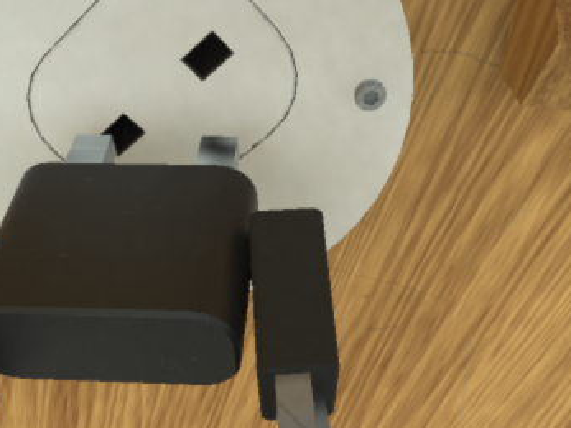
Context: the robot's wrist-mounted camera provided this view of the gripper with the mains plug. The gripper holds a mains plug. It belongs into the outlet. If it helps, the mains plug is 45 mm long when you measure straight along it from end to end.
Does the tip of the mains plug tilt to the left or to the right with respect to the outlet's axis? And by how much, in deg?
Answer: right, 5 degrees
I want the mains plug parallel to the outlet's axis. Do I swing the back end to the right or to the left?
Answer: right
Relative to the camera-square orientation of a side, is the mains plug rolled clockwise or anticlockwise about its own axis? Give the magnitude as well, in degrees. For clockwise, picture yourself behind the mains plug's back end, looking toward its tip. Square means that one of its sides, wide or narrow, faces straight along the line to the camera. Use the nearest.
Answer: anticlockwise, 22 degrees
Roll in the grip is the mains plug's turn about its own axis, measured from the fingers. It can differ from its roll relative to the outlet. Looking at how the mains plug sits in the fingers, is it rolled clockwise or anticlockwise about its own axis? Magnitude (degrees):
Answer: 0 degrees
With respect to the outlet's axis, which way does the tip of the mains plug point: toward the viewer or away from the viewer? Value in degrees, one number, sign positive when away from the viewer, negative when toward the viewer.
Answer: -9
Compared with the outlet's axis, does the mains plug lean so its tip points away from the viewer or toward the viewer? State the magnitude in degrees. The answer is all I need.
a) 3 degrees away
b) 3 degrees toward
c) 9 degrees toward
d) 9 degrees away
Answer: c
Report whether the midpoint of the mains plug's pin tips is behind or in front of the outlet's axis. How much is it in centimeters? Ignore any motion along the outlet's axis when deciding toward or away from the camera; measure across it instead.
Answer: behind, 0.57 cm
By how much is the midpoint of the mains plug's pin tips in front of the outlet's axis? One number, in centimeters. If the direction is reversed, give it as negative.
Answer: -0.57
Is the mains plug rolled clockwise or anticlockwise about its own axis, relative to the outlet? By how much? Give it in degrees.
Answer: clockwise, 39 degrees
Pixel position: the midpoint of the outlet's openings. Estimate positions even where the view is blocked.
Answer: (162, 97)
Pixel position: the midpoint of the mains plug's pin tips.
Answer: (158, 143)
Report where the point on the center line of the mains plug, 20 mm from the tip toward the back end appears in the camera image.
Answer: (136, 222)
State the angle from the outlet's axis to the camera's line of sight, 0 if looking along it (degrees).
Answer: 27 degrees
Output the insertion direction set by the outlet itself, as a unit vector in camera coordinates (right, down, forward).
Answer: [-0.05, -0.68, 0.73]
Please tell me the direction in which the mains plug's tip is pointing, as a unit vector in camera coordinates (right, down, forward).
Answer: [0.07, -0.76, 0.64]
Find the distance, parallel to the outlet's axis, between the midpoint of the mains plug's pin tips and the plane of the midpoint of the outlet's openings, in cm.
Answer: 0.58 cm
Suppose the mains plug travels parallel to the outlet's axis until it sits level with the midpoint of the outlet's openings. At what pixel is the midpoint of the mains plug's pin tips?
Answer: (161, 126)
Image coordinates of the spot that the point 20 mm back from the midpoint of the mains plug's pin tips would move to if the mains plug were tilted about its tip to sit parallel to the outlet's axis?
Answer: (149, 209)
